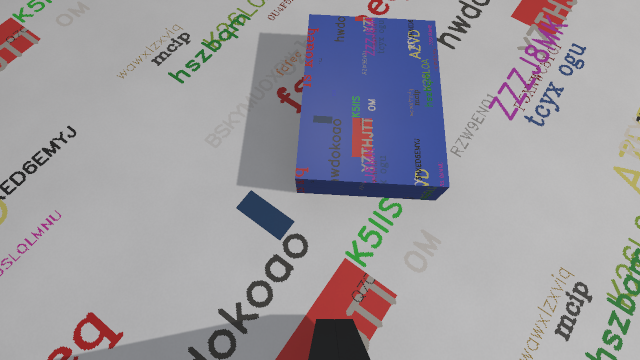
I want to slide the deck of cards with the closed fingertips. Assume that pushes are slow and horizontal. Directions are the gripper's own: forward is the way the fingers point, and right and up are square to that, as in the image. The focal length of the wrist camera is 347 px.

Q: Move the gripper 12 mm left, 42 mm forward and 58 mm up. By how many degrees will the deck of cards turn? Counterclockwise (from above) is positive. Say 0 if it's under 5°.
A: -15

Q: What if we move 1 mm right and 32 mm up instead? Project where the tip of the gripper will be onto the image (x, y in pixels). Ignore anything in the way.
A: [338, 256]

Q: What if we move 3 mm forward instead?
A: [333, 331]

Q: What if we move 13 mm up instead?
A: [334, 306]
